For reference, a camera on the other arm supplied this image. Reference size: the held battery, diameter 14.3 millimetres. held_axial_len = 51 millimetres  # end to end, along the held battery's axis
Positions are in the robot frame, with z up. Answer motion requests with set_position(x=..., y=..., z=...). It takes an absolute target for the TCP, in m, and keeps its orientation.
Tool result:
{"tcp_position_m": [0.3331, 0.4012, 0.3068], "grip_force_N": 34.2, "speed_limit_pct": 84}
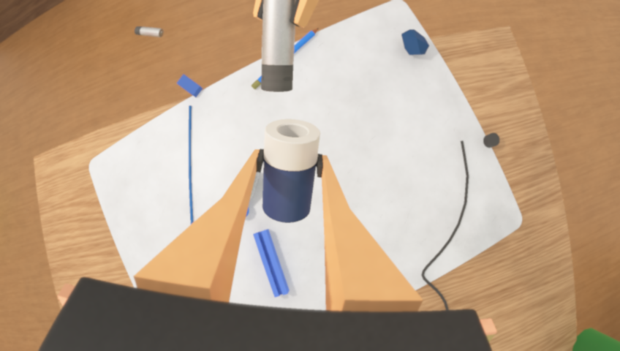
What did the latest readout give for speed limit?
84%
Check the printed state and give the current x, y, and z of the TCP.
[0.3331, 0.4012, 0.3068]
